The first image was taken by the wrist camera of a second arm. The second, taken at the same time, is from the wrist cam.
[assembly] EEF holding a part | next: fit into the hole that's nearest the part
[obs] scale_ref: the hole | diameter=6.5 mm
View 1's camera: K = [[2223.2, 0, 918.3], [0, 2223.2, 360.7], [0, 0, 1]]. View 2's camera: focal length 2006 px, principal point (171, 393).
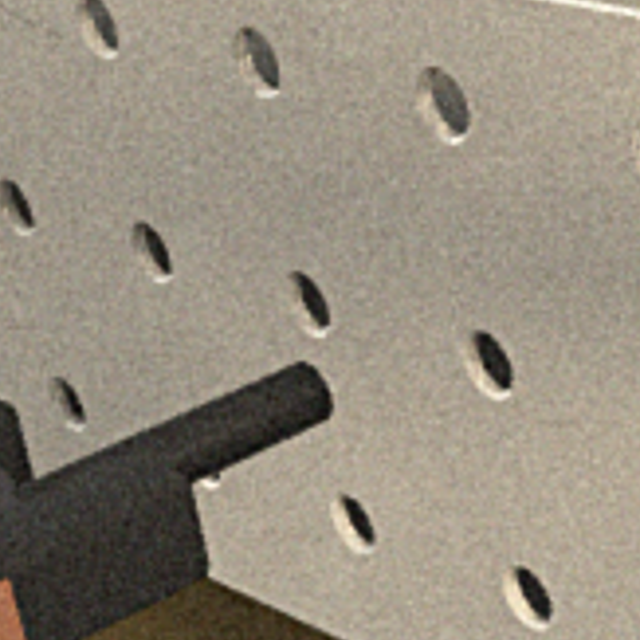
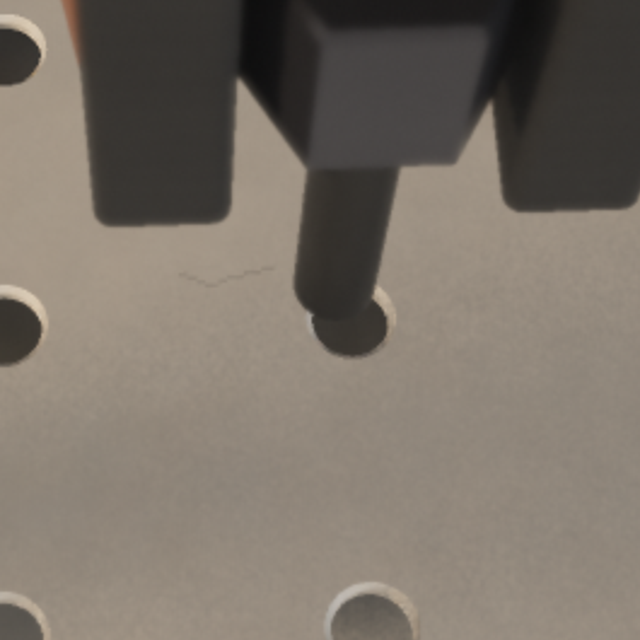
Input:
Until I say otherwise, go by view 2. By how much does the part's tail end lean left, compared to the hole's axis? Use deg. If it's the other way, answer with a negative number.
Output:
0.5
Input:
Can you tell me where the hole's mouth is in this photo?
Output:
(351, 317)
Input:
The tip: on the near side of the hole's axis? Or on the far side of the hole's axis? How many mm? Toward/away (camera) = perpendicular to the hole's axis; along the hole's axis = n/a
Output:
near side, 8.1 mm
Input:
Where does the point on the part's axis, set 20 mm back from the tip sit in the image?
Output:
(356, 147)
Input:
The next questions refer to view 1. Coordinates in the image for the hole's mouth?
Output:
(487, 364)
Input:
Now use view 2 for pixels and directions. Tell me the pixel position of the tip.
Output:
(334, 283)
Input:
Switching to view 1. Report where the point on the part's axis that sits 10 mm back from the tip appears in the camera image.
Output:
(217, 435)
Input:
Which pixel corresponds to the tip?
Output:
(311, 391)
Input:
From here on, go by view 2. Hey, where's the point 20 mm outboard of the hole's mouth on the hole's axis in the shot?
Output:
(375, 203)
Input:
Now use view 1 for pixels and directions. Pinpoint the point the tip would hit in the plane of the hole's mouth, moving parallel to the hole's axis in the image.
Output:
(500, 302)
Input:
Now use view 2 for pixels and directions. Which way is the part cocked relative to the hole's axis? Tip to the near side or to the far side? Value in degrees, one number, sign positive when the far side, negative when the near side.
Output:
1.1
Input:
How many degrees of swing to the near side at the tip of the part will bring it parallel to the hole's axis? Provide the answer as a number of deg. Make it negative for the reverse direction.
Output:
1.1
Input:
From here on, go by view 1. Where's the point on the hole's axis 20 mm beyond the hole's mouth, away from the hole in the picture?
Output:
(321, 446)
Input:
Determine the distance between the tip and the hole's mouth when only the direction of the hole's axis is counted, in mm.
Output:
22.2 mm
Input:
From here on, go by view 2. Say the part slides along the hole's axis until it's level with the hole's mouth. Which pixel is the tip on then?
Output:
(312, 401)
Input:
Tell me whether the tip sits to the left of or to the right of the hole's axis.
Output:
left
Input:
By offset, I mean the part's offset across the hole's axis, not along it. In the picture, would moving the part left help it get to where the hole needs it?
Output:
No
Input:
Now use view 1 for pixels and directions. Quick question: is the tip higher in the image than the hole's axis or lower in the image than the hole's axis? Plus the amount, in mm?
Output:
higher, 4.8 mm
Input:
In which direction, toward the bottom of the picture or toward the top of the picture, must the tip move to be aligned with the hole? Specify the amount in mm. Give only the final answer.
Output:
down, 4.8 mm
